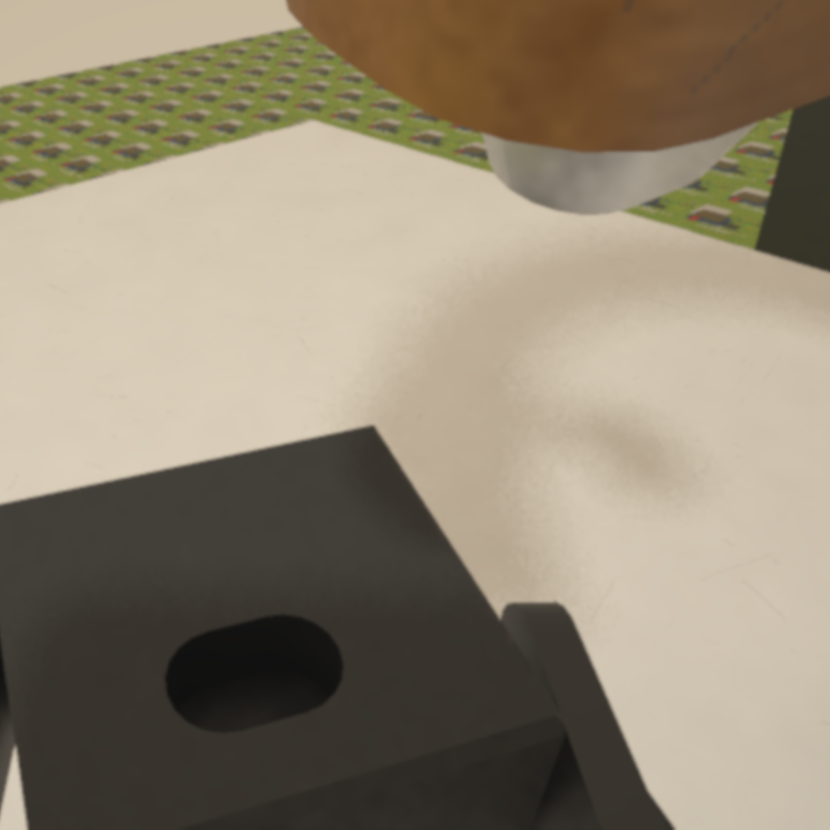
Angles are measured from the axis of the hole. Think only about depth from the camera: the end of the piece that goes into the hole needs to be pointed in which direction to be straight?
Toward the camera
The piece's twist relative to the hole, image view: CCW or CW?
CCW
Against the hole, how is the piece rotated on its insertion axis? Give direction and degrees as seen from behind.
Anticlockwise 14°
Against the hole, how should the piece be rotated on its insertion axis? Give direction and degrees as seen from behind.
Clockwise 14°
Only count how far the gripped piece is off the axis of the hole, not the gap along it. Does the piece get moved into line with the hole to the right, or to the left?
left
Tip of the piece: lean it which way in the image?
Right
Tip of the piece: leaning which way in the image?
Left
